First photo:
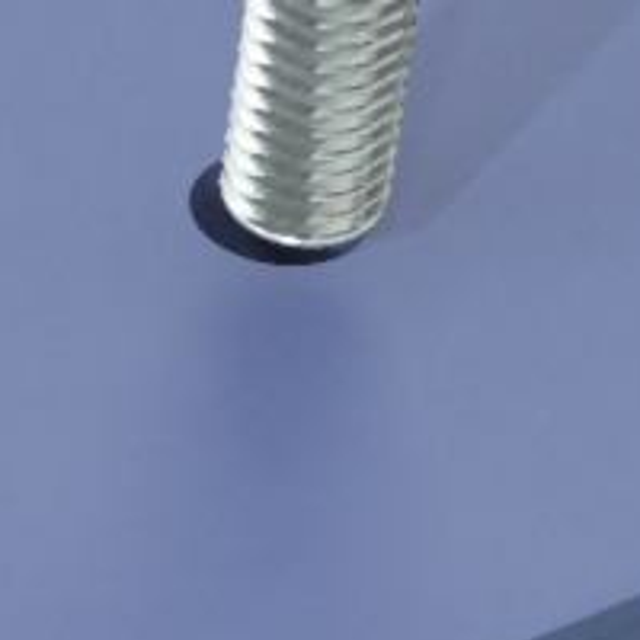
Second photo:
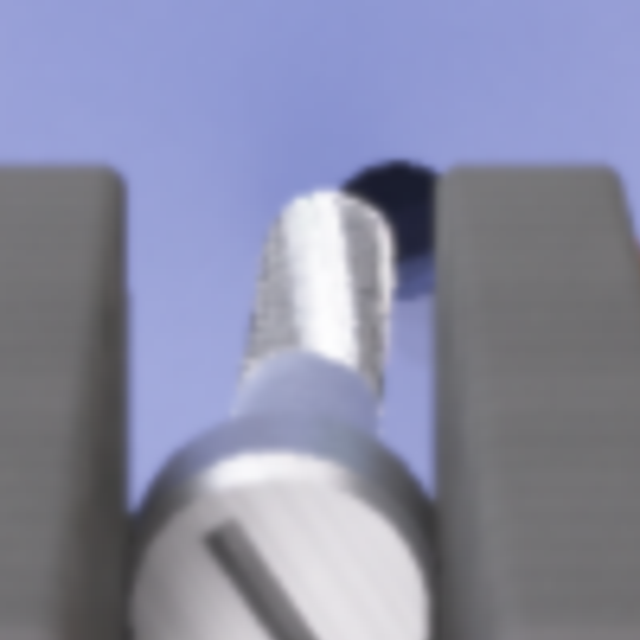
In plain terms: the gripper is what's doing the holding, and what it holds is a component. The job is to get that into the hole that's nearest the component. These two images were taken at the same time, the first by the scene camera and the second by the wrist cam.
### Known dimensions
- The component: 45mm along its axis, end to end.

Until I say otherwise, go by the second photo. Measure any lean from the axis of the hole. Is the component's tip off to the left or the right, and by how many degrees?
The right, 3°
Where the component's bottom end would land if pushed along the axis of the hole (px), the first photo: [293, 262]
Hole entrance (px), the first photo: [281, 207]
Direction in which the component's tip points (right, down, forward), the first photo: [-0.02, 0.68, 0.73]
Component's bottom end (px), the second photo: [328, 254]
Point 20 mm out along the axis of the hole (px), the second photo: [410, 364]
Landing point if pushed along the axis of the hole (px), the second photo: [328, 236]
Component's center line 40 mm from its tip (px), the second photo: [285, 568]
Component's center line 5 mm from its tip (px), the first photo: [319, 87]
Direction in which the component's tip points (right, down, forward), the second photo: [0.05, -0.34, 0.94]
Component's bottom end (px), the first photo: [302, 196]
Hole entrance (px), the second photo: [397, 231]
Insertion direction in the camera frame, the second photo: [0.00, -0.34, 0.94]
